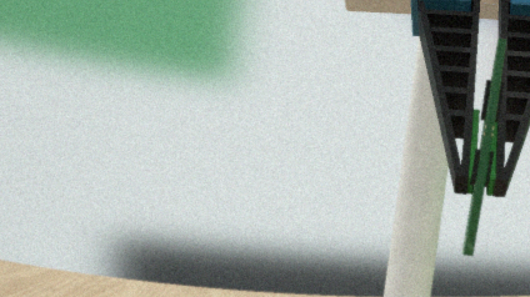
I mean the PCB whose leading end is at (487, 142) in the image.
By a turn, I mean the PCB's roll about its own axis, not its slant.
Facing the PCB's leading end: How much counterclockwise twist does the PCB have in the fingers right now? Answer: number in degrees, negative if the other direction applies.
-5

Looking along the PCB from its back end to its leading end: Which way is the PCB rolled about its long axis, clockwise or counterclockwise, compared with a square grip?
counterclockwise
